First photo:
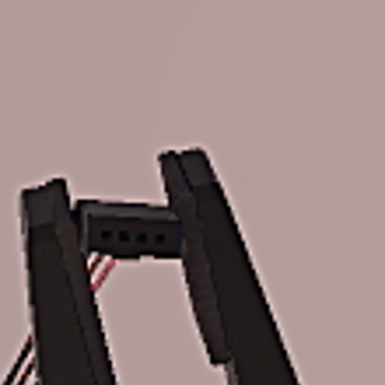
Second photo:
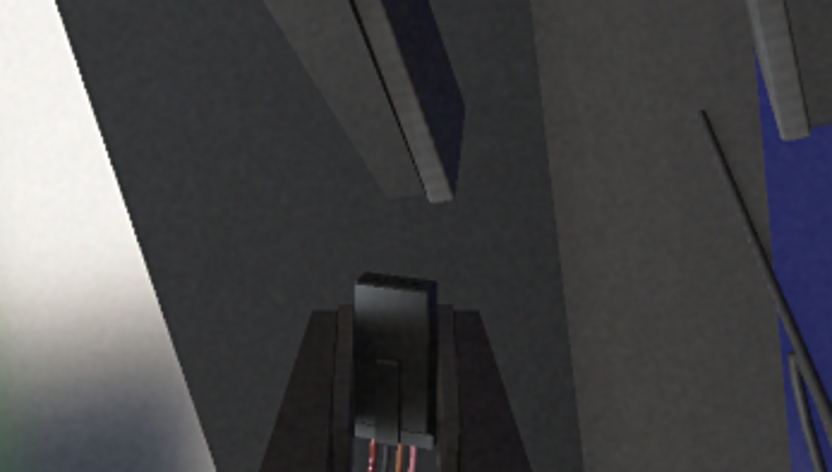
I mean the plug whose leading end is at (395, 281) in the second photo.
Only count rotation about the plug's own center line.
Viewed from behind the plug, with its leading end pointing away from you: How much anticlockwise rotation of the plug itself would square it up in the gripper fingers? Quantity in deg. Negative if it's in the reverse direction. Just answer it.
-18.3

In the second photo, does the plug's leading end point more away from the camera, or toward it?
Toward
